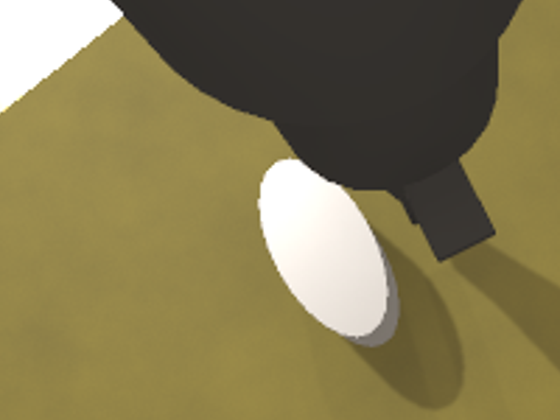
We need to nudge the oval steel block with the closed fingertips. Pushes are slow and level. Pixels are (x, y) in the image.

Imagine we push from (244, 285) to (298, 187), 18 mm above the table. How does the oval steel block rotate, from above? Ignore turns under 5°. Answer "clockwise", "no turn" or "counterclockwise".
clockwise
